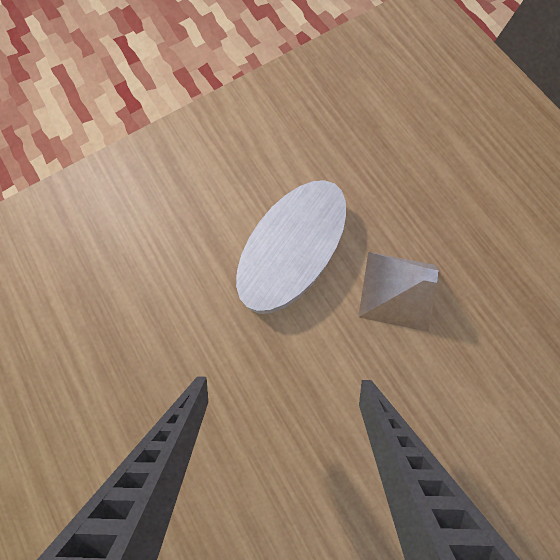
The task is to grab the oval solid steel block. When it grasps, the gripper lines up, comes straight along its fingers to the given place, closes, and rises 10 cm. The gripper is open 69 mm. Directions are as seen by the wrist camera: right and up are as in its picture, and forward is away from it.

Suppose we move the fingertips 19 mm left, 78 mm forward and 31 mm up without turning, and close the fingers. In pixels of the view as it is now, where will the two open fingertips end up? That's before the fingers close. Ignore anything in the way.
[208, 305] and [304, 307]

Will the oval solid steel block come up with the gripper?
No
